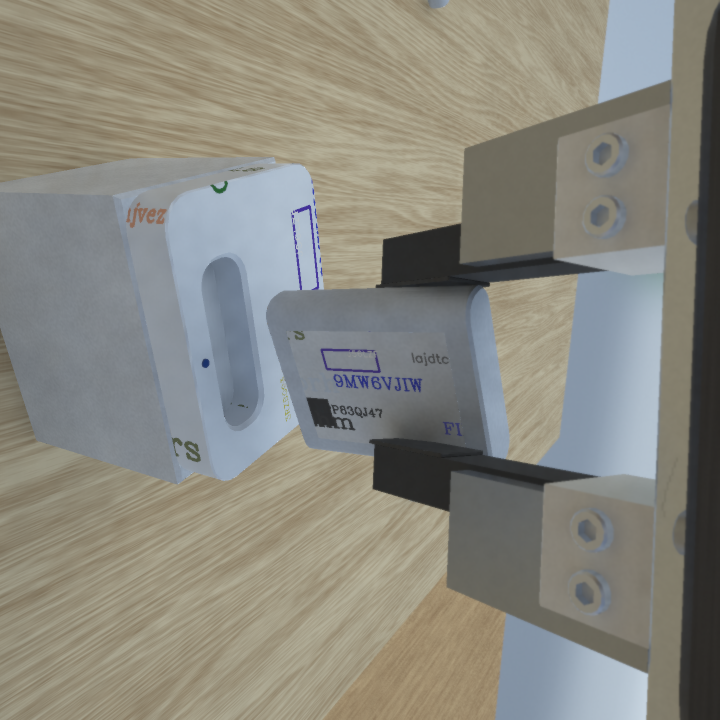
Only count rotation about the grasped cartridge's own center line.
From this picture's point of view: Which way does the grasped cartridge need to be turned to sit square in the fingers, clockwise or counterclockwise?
clockwise
